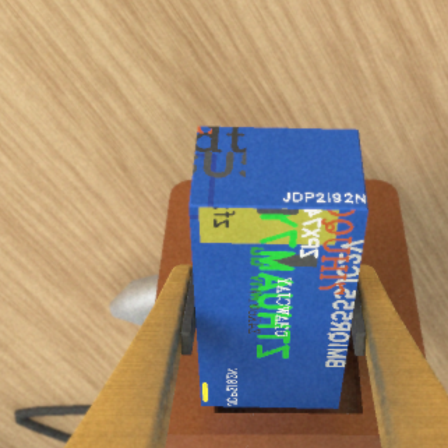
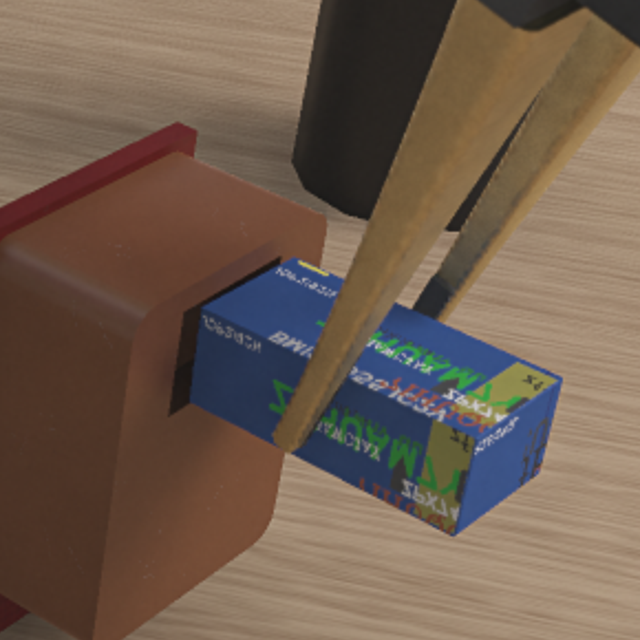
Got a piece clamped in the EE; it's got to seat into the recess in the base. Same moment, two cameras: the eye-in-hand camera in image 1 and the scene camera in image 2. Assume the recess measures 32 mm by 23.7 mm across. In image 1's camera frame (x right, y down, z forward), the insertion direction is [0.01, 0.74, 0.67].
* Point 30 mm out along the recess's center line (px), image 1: (289, 278)
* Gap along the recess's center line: 0.8 mm
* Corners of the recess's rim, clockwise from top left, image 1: (219, 326), (355, 326), (363, 413), (214, 413)
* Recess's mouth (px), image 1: (287, 367)
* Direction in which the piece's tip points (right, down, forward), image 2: [-0.73, -0.42, 0.55]
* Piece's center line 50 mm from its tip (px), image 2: (460, 433)
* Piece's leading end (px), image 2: (240, 328)
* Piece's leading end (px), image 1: (269, 366)
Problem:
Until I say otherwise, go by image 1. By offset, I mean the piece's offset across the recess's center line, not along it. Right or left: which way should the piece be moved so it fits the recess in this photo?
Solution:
right
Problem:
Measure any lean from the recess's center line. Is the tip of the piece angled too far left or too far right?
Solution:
Too far left
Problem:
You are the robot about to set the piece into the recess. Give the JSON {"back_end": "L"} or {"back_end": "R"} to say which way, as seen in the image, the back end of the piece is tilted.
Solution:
{"back_end": "R"}
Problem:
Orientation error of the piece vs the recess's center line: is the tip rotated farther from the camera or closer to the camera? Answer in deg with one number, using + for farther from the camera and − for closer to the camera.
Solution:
1
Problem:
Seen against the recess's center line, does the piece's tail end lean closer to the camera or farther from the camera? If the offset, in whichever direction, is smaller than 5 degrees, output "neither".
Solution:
neither
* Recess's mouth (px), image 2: (225, 335)
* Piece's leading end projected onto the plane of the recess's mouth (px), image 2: (237, 326)
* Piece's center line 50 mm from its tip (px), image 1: (276, 207)
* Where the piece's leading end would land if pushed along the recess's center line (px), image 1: (269, 369)
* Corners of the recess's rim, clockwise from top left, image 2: (183, 312), (281, 255), (263, 357), (168, 417)
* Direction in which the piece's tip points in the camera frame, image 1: [-0.02, 0.72, 0.69]
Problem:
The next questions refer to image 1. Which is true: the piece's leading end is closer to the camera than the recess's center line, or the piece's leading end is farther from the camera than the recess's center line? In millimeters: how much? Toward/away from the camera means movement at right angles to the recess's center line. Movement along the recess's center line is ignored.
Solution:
Closer, 0.4 mm
